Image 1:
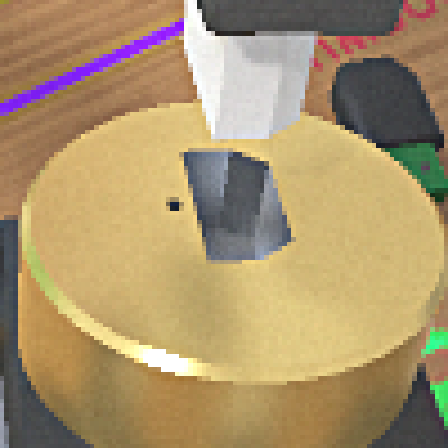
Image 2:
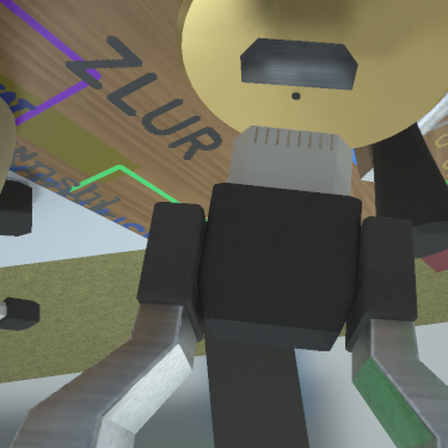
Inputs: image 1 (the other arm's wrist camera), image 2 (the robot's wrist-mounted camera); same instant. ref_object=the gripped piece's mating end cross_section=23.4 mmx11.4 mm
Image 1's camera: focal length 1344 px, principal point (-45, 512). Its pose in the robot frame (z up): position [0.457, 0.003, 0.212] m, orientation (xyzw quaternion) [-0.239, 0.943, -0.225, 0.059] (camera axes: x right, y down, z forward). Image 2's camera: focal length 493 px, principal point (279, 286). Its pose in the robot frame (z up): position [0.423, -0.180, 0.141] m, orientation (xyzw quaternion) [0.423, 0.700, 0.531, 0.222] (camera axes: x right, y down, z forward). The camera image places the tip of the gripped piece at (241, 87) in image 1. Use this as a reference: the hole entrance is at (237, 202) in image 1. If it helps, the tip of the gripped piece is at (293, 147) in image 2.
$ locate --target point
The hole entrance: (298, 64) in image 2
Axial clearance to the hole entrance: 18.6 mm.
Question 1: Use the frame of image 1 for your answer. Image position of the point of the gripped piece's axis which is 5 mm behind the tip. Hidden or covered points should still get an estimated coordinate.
(246, 52)

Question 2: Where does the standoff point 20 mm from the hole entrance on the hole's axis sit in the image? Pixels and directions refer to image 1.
(260, 77)

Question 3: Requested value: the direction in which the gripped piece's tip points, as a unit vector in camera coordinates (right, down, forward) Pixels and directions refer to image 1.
[0.02, 0.65, 0.76]

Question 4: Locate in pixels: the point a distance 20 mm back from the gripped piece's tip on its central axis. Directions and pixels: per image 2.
(283, 238)

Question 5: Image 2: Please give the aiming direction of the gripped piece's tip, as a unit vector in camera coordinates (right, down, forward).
[0.10, -0.93, 0.34]

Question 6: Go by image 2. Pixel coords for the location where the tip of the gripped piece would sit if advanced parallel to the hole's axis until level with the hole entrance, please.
(298, 73)

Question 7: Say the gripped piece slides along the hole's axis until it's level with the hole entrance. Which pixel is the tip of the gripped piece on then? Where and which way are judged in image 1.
(220, 203)

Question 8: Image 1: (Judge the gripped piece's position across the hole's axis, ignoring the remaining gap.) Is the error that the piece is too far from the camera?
No

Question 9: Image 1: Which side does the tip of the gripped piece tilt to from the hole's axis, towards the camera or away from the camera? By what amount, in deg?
2.3° towards

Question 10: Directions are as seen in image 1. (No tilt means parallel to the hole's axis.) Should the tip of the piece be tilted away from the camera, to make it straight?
Yes

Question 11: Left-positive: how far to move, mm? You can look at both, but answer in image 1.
-2.3 mm

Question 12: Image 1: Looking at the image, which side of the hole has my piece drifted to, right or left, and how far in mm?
Left, 2.3 mm

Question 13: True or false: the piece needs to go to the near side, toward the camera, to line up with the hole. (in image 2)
True

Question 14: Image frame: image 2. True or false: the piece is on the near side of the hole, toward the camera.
False

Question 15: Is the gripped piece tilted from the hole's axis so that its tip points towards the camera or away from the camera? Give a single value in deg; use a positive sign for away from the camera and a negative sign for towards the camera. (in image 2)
0.0
